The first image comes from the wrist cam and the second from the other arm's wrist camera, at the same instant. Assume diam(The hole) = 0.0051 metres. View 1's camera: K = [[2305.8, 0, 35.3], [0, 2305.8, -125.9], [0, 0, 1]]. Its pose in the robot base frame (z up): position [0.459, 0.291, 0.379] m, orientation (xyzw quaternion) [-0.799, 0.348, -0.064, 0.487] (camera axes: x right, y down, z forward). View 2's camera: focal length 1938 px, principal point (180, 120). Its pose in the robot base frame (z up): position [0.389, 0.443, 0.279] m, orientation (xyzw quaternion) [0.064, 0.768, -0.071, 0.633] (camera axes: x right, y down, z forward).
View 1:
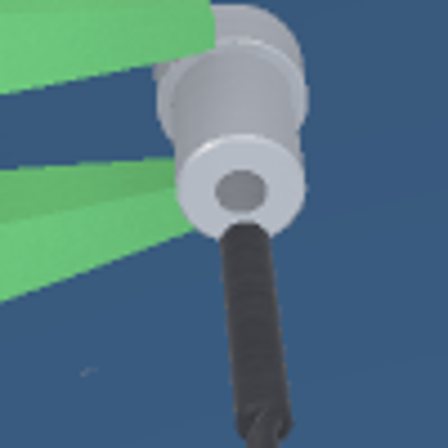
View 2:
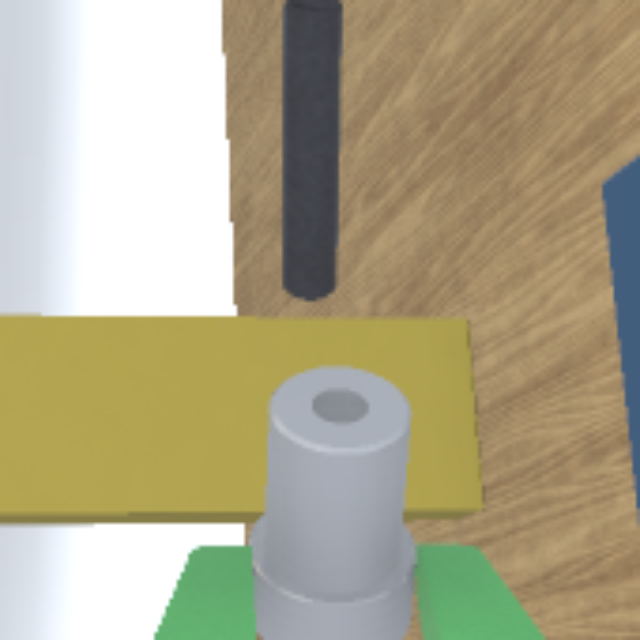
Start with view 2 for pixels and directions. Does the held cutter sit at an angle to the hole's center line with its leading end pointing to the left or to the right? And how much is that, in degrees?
right, 2°
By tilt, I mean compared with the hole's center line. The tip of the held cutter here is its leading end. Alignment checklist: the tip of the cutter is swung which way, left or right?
right
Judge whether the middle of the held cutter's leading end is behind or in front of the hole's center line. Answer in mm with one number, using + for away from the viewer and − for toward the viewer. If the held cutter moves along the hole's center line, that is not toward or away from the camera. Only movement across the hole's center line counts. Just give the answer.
-0.6
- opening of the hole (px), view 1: (241, 191)
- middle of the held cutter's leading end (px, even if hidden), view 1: (244, 240)
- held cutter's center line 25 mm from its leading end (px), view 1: (262, 408)
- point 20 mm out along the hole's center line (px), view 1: (254, 316)
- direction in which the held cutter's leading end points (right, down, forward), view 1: [0.02, -0.41, 0.91]
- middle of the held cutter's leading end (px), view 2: (309, 288)
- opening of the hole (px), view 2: (340, 406)
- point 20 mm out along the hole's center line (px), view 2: (351, 215)
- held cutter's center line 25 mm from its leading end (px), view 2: (312, 27)
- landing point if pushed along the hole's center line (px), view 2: (304, 407)
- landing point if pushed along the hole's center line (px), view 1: (237, 163)
